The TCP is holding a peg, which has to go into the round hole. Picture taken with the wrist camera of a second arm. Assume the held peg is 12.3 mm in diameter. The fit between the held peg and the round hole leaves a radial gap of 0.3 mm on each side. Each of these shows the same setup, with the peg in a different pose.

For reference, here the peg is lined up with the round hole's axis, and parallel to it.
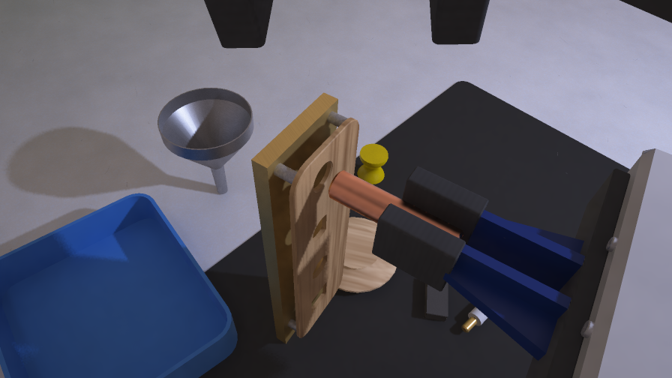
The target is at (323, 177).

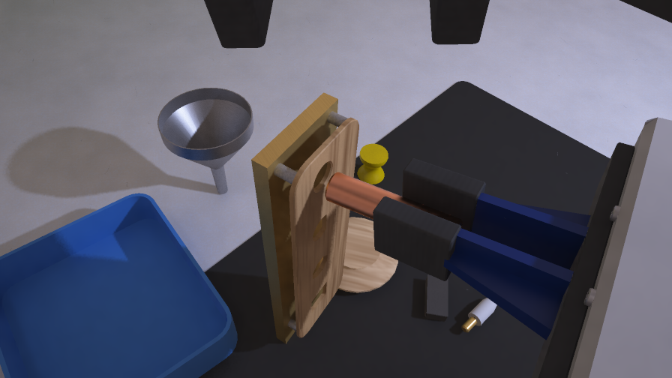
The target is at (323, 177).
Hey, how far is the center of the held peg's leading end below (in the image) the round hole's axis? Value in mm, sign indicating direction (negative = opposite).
+1.6
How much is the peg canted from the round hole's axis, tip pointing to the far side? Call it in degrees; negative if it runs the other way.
-1.7
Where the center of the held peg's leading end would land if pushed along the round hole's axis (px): (321, 180)

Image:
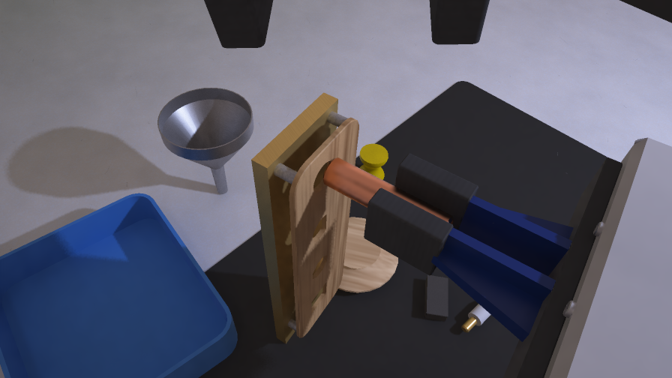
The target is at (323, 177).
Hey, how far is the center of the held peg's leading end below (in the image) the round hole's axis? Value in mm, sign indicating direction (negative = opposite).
-3.6
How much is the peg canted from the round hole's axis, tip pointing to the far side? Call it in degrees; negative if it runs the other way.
+2.0
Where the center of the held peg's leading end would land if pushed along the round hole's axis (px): (329, 170)

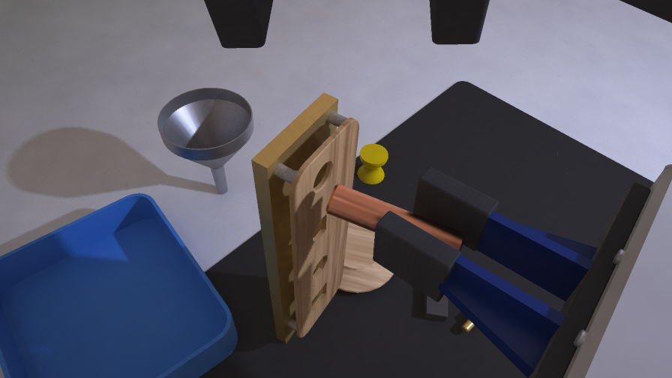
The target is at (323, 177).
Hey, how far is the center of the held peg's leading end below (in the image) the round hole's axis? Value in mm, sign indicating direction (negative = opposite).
+5.9
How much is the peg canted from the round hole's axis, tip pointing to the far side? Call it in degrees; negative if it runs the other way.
-15.6
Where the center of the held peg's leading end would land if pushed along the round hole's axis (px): (312, 188)

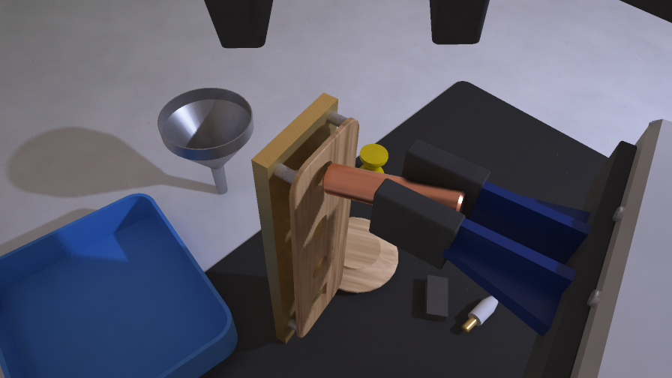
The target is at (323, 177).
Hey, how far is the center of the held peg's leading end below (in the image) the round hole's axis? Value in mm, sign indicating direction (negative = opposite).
-0.6
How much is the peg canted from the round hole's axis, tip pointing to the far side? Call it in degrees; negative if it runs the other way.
+7.3
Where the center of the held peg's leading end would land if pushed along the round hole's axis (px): (321, 173)

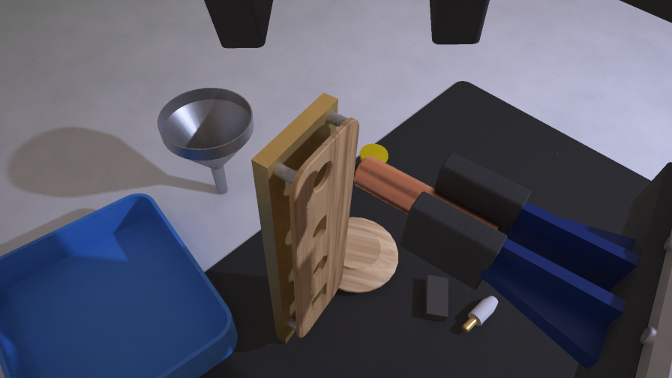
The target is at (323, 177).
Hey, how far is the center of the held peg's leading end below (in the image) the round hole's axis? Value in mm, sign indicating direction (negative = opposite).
-9.2
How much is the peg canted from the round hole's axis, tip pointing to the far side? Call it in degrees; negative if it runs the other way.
+0.8
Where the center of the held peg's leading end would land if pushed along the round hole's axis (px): (325, 151)

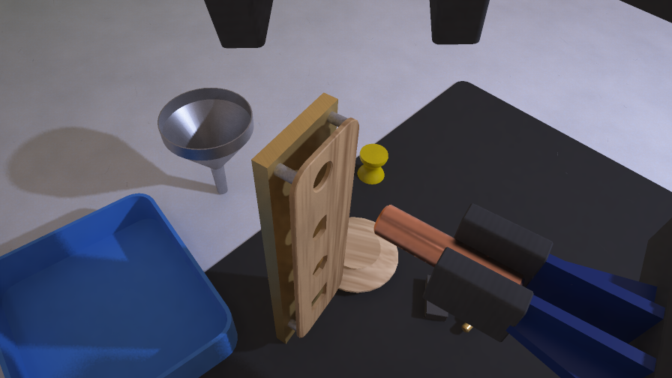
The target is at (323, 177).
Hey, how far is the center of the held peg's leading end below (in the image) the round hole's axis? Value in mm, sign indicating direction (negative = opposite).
+3.7
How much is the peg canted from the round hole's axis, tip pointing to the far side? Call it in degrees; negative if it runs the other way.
+0.7
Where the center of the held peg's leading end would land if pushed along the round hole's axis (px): (314, 182)

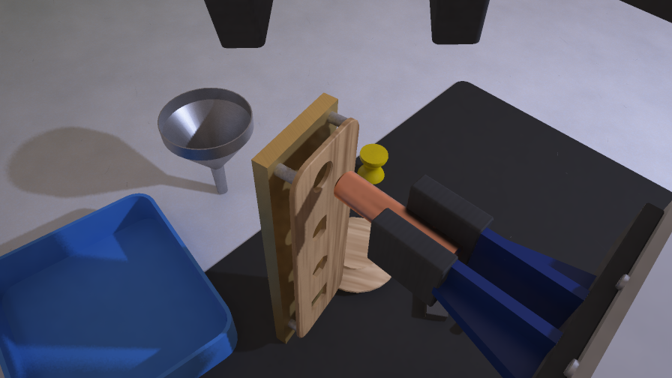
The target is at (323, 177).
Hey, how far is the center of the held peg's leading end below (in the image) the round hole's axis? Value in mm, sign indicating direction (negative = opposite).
-1.4
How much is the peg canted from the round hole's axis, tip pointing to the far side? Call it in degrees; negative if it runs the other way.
+8.2
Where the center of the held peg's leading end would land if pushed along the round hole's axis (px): (324, 173)
